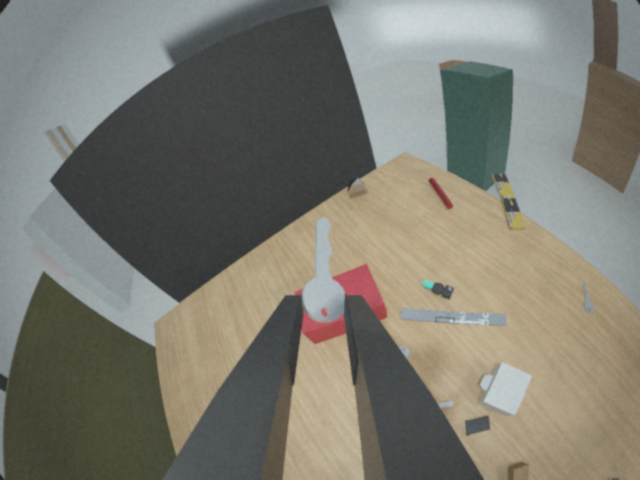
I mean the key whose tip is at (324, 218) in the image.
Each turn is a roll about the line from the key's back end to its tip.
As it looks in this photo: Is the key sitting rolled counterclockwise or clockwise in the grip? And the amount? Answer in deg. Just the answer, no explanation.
clockwise, 22°
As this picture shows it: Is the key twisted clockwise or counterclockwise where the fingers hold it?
clockwise
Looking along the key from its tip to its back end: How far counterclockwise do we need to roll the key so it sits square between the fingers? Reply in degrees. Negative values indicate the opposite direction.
-22
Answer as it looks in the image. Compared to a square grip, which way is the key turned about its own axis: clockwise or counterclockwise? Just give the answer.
clockwise
